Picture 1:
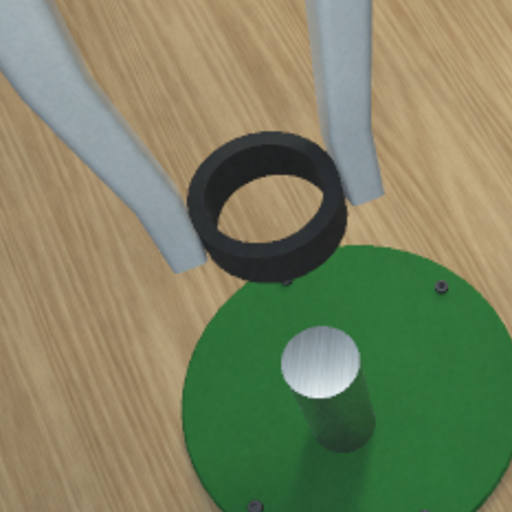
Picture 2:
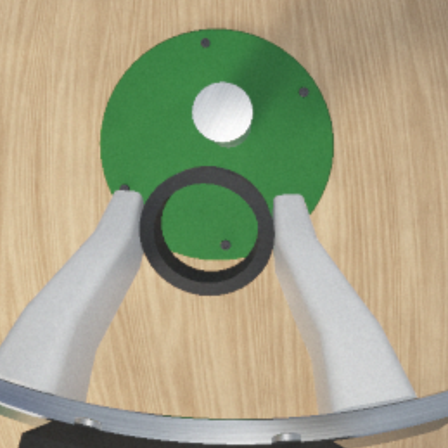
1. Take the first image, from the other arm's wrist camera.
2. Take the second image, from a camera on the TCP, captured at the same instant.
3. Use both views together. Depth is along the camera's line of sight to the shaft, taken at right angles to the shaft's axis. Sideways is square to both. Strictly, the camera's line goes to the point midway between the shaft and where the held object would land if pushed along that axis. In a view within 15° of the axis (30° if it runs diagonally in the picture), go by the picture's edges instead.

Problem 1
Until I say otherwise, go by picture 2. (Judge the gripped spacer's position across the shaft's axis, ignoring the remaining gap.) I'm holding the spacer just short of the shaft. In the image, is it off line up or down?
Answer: down
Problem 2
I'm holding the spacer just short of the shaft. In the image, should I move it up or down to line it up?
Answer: up
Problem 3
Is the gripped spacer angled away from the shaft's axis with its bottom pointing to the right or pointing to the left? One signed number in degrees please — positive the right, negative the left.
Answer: -0.4
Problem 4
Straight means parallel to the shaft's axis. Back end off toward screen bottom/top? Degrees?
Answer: Toward screen bottom, 3.8°
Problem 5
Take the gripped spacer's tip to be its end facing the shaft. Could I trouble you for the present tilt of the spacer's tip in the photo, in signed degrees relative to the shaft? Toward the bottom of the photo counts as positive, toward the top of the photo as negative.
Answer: -3.8°
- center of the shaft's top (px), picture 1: [320, 361]
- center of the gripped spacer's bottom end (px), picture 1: [274, 221]
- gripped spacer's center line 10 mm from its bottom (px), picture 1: [265, 195]
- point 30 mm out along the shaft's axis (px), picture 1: [299, 305]
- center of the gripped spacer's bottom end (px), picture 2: [209, 226]
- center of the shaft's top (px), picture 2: [222, 111]
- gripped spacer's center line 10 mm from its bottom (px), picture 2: [206, 233]
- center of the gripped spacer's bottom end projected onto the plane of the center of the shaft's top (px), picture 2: [211, 222]
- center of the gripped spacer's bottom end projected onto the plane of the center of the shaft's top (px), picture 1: [282, 241]
